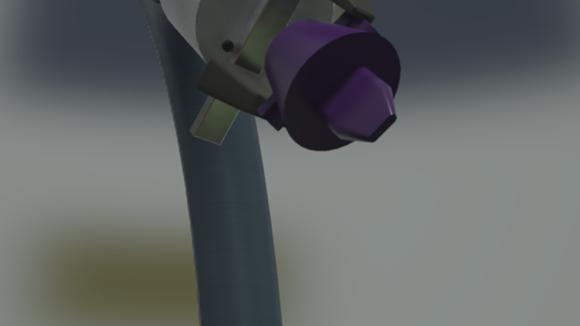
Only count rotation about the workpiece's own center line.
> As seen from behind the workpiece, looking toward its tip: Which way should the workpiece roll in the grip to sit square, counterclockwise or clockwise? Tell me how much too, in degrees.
Clockwise, 18°
